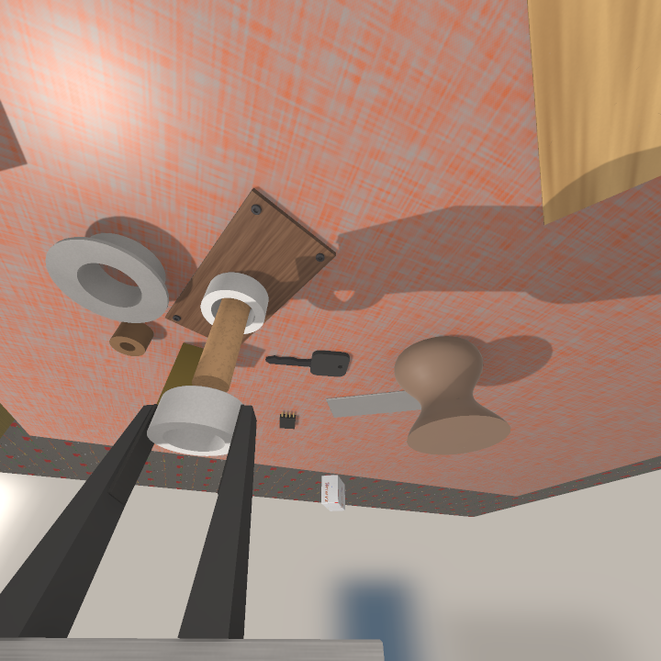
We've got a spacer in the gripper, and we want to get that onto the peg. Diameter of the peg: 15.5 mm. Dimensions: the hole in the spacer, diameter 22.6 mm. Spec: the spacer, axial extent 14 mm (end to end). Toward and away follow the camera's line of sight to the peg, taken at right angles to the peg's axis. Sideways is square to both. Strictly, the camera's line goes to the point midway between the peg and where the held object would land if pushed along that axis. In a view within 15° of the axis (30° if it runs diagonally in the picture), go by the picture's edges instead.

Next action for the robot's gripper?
It's lined up and straight, so guide it straight on.
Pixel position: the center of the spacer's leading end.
(205, 406)
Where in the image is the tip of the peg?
(210, 385)
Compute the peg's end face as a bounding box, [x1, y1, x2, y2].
[191, 375, 229, 394]
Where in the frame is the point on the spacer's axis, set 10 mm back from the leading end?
(197, 429)
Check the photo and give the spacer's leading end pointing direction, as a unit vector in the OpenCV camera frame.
[0.00, -0.75, 0.67]
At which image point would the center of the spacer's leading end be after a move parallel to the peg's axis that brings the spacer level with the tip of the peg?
(211, 386)
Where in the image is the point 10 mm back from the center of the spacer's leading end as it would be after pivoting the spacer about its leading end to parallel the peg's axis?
(197, 429)
